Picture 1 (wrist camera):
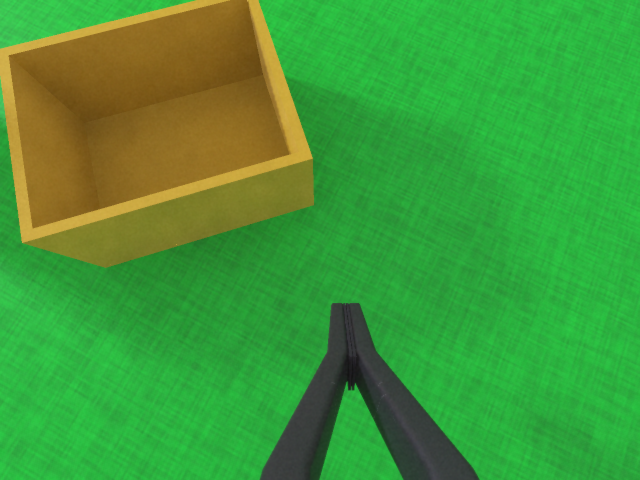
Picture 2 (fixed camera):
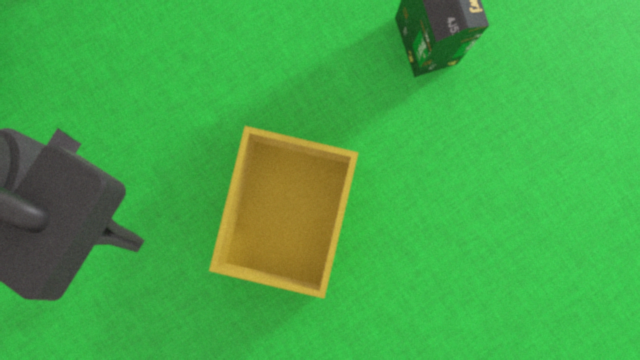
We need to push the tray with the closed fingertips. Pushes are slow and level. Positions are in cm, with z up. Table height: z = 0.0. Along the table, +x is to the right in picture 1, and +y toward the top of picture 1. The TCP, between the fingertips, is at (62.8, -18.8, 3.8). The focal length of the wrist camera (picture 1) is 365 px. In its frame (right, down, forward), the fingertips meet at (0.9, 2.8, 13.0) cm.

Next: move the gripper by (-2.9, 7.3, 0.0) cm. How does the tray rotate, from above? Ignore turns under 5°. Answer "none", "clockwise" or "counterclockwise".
counterclockwise

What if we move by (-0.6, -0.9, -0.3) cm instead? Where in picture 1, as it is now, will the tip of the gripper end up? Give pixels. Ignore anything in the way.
(327, 342)

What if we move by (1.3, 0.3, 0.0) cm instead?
(380, 308)

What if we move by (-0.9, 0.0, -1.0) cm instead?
(318, 318)
